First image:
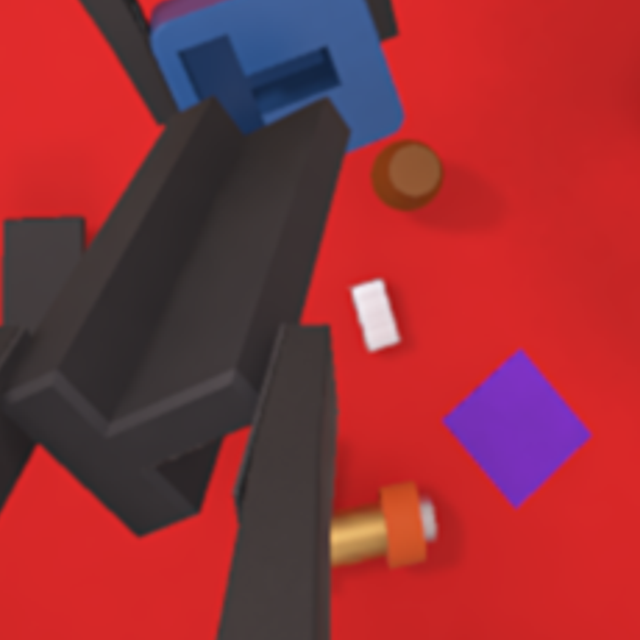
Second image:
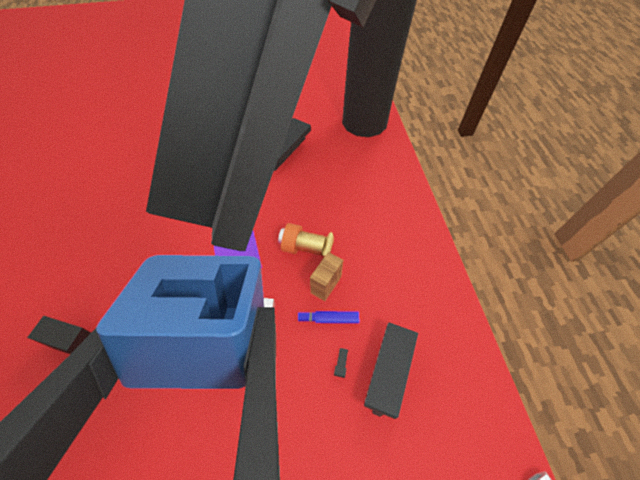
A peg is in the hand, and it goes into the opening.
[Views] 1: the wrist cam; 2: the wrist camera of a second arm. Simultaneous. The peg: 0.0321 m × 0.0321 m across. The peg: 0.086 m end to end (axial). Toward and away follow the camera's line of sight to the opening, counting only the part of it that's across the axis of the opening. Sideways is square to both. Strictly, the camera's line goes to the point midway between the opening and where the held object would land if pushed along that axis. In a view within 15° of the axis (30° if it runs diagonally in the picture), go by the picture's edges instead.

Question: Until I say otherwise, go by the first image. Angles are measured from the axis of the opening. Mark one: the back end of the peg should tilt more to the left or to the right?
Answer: right

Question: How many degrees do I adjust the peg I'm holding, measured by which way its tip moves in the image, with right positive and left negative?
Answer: -21°

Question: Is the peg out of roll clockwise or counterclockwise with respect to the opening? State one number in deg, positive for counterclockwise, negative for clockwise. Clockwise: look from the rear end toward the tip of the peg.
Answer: 13

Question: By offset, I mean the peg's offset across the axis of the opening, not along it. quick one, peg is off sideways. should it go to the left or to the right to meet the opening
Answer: to the right

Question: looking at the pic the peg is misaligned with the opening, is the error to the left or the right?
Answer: to the left

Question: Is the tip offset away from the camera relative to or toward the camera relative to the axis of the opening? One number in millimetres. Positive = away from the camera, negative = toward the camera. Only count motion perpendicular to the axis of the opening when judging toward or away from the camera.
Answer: 3

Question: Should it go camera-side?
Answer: Yes.

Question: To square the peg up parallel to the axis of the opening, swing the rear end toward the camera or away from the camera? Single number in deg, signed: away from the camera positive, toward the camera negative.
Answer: -3

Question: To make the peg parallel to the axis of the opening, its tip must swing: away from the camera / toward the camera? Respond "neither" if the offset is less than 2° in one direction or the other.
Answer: Away

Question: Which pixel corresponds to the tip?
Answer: (277, 141)

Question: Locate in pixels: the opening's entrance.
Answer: (270, 89)

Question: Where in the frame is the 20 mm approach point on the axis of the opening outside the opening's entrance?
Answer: (282, 112)

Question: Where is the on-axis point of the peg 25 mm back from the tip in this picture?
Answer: (252, 202)

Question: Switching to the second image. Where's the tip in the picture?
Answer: (197, 219)

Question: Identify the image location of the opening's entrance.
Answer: (199, 288)

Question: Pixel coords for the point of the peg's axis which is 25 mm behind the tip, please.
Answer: (215, 153)

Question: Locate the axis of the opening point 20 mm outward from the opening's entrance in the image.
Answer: (189, 244)

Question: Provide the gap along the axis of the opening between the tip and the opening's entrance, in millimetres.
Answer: 29 mm

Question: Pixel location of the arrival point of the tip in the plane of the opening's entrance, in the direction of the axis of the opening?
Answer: (209, 283)

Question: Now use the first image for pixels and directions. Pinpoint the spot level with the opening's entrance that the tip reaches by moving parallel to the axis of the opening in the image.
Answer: (261, 105)

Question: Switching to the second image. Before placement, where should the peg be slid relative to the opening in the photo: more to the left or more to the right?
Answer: It should be slid more to the left.

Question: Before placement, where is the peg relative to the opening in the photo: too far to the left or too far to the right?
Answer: It's too far to the right.

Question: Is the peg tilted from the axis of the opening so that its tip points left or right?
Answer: Left

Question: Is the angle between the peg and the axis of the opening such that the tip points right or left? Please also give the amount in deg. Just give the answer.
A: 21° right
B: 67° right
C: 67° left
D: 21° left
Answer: D
